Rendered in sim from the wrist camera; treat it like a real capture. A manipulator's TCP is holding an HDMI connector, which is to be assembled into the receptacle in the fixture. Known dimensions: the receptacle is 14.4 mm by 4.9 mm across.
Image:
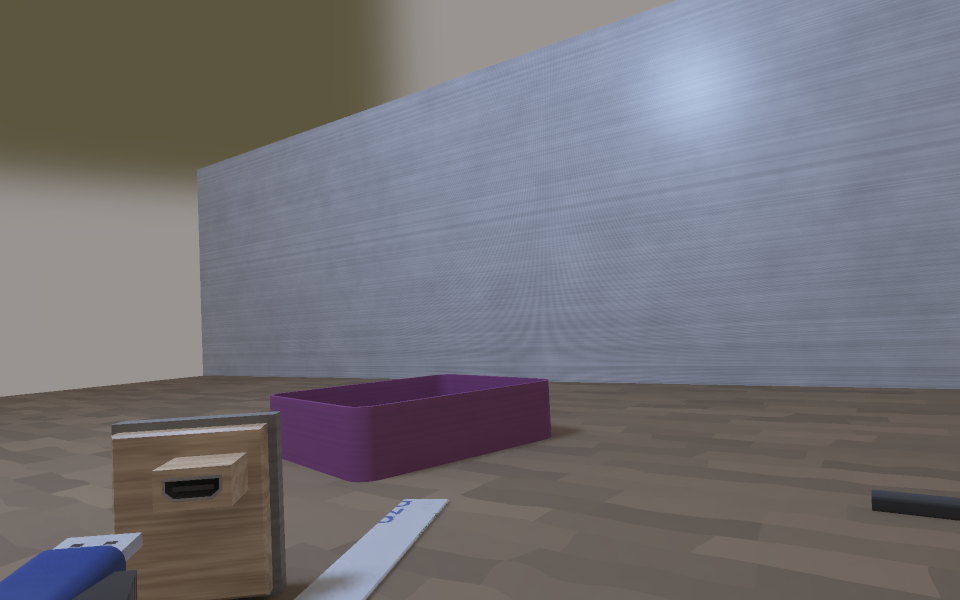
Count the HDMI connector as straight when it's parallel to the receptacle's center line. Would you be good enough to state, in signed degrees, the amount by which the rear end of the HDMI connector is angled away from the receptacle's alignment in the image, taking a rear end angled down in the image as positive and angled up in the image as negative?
+5°

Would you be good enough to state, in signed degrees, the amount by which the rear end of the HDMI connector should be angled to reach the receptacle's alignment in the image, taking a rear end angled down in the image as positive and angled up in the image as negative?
-5°

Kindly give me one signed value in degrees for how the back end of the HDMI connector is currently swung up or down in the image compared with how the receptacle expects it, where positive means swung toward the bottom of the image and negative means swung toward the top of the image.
+5°

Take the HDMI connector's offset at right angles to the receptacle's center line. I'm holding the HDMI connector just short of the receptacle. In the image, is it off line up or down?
up
